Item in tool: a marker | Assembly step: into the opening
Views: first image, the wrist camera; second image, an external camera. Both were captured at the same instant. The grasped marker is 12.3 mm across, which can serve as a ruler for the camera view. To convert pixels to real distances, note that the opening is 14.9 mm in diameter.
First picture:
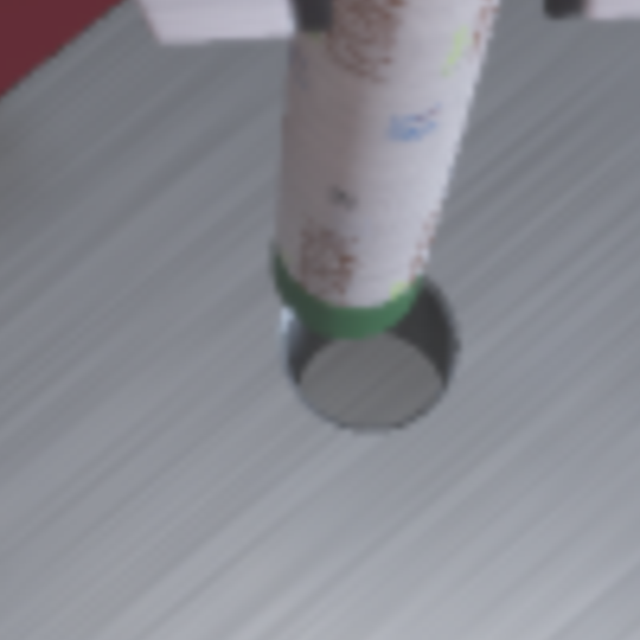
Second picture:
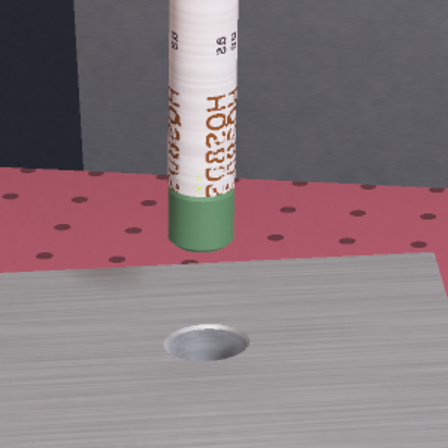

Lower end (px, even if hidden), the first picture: [346, 269]
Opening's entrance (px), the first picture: [369, 343]
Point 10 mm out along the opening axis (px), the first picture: [368, 316]
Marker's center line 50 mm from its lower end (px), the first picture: [380, 77]
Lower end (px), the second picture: [200, 240]
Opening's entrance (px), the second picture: [206, 342]
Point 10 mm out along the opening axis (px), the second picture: [204, 294]
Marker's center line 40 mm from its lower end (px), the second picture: [203, 41]
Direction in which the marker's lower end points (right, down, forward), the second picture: [-0.07, 0.89, 0.44]
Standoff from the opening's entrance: 20.0 mm
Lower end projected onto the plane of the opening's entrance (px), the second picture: [204, 337]
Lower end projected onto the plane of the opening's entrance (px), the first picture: [349, 326]

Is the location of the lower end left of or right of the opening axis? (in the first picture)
Left

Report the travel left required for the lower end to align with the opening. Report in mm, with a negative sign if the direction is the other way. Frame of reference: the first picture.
-1.8

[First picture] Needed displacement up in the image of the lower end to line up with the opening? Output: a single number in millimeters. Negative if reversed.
-1.5

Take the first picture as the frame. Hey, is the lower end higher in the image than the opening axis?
Yes
